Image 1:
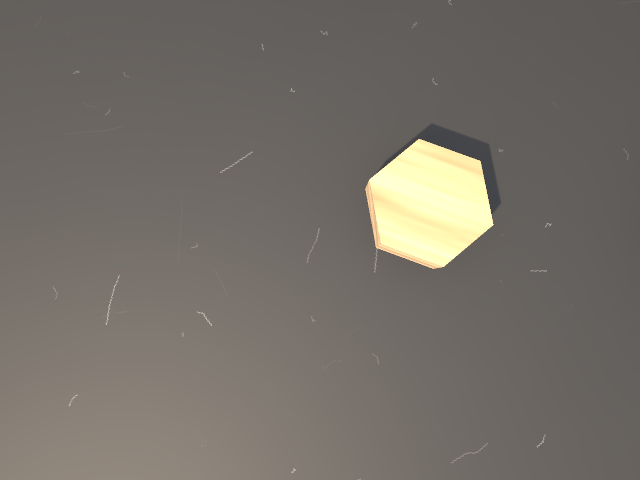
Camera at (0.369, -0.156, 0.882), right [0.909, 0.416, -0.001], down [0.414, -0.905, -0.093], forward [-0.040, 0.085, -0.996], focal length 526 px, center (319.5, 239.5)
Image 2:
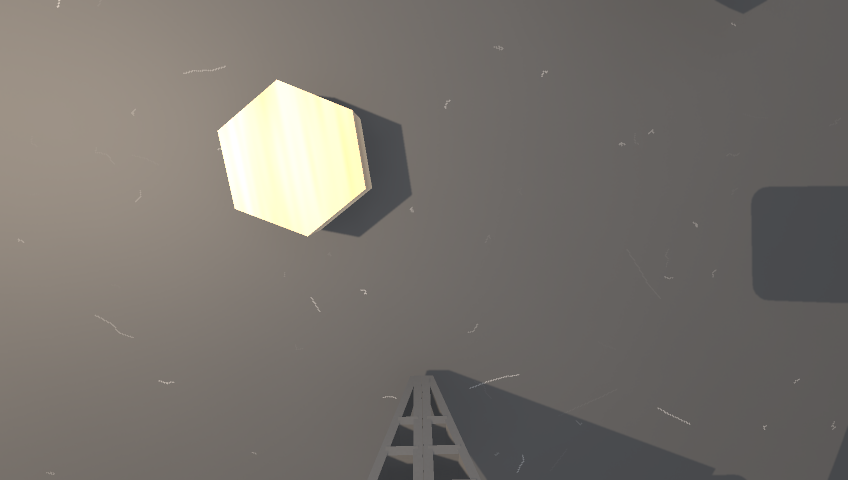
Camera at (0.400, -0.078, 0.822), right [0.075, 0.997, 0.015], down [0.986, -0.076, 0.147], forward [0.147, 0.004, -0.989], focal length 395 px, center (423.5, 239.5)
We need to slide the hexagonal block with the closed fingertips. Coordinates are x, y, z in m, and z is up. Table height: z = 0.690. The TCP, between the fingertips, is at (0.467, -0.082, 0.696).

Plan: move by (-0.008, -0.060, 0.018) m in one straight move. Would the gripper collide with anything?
No
